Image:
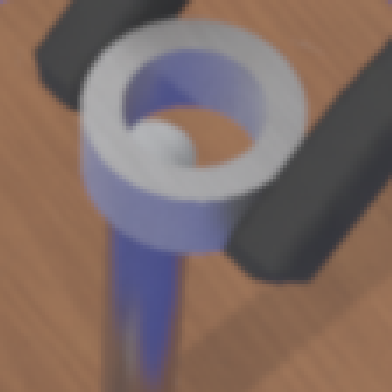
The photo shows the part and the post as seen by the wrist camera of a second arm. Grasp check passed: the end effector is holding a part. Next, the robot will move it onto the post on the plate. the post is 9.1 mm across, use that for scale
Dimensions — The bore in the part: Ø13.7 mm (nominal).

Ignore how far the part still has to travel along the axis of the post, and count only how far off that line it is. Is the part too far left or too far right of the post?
right
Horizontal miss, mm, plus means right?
3.9 mm
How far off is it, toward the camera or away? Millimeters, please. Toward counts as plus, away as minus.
+8.4 mm
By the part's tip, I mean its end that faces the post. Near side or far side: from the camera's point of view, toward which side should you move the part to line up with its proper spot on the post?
Far side
